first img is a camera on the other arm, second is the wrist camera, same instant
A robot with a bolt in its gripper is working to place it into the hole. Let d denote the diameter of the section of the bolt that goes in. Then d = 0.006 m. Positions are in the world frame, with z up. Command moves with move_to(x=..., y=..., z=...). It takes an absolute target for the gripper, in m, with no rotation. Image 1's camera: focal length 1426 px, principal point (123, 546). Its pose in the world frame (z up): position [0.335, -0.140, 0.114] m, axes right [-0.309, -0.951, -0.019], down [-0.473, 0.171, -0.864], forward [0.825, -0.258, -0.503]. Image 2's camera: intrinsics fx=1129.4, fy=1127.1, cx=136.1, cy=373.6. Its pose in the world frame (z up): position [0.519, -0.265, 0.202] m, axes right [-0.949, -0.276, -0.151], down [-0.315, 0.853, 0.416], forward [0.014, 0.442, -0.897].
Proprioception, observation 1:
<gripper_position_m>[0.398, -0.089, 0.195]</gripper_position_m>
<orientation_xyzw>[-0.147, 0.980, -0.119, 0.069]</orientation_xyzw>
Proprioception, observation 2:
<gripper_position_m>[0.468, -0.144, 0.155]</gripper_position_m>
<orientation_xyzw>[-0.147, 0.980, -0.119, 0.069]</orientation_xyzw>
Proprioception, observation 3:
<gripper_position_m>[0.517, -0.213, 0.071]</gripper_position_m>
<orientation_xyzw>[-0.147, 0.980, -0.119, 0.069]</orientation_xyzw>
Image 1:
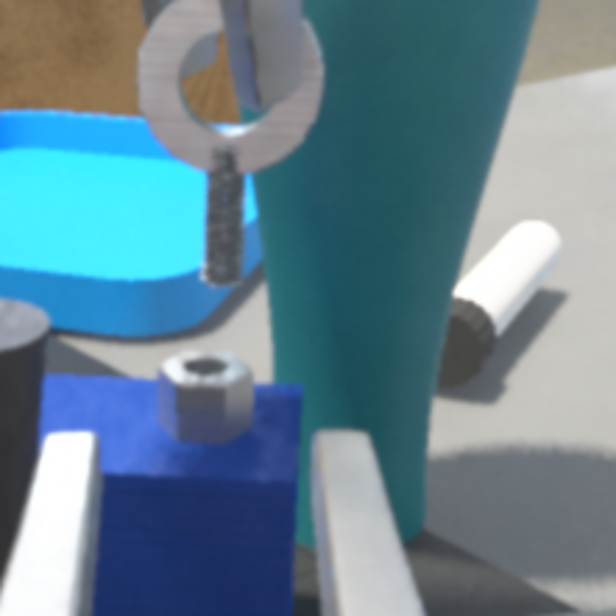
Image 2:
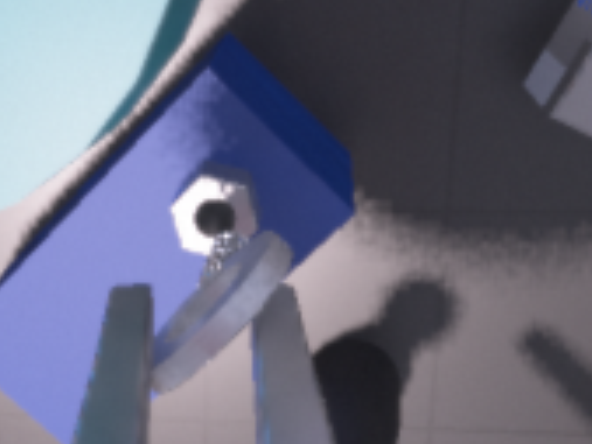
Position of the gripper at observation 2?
[0.468, -0.144, 0.155]
